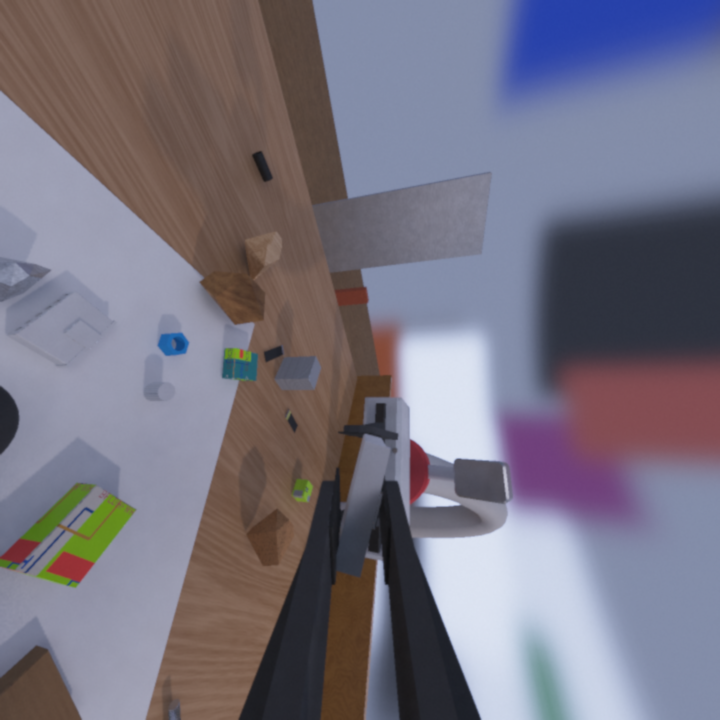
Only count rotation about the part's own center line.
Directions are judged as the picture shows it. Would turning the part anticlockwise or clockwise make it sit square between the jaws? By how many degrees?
15° anticlockwise
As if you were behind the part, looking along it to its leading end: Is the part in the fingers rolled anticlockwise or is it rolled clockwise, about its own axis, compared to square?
Clockwise
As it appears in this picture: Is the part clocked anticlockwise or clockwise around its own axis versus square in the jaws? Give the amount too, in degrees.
15° clockwise
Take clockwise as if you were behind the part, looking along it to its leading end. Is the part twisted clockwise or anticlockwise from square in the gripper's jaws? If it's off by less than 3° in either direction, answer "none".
Clockwise
